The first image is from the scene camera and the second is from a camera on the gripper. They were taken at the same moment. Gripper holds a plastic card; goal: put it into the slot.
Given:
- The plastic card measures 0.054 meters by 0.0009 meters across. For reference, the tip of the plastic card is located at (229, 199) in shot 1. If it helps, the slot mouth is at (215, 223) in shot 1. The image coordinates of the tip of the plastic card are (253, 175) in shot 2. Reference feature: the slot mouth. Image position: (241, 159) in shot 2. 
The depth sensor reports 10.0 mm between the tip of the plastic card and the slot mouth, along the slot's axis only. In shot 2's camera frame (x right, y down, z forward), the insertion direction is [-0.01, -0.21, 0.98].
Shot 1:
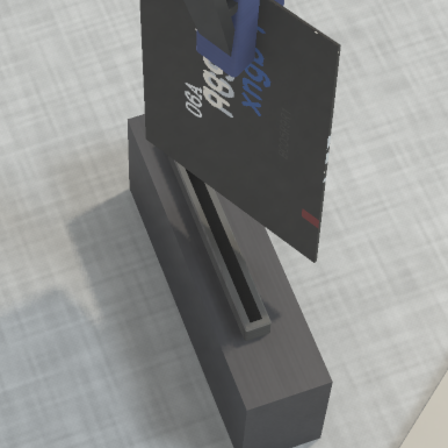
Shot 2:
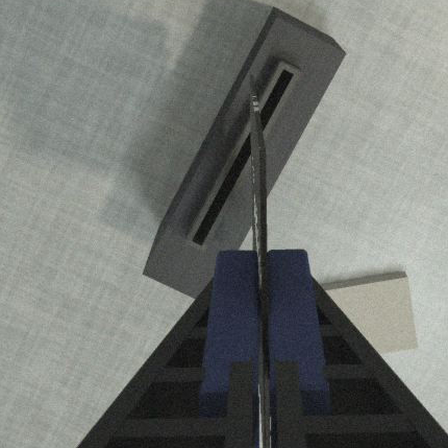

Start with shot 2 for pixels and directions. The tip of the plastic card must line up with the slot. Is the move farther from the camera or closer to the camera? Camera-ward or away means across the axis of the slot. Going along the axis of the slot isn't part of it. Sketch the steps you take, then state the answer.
Shot 2: tip at (253, 175), slot at (241, 159)
Shot 1: tip at (229, 199), slot at (215, 223)
Let g be the gap along the axis, d the offset away from shot 2's camera, and s the offset to the right in shot 2
s ≈ 3.3 mm
In shot 2 it looks 4.0 mm out along the axis: 0.29 g + 0.96 d - 0.03 s = 4.0
In shot 1 it looks 6.2 mm out along the axis: 0.47 g - 0.58 d + 0.66 s = 6.2
Solving: g = 10.1 mm, d = 1.2 mm
So: closer
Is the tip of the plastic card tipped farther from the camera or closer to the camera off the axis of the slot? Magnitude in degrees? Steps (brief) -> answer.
If it were straight, the plastic card would be seen about 18° from end-on
It's seen about 15° from end-on
Its tail end leans 18 - 15 = 3° closer to the camera, so its tip points farther from the camera
So: 3° farther
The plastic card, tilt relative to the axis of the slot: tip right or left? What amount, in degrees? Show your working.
Tip at (253, 175)
50 mm back along its center line: (258, 242)
If it were straight, that would be at (251, 255)
The difference has a component of 6.1 px right
At about 5.08 px/mm, that's 6.1 / 5.08 = 1.2 mm
Its tail end leans asin(1.2 / 50) = 1° that way, so its tip points left
So: 1° left
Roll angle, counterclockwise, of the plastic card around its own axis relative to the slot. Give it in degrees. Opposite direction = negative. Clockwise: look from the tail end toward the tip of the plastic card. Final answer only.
+28
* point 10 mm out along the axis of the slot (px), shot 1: (216, 204)
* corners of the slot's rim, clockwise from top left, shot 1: (170, 133), (182, 130), (262, 318), (250, 322)
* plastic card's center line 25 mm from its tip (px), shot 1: (230, 142)
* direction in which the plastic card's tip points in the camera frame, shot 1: [0.05, 0.52, 0.85]
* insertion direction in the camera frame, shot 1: [0.04, 0.48, 0.88]
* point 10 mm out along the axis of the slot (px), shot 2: (240, 170)
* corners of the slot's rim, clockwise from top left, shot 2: (283, 68), (293, 74), (201, 245), (191, 241)
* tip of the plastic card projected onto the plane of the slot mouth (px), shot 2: (253, 164)
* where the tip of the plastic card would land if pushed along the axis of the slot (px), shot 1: (227, 218)
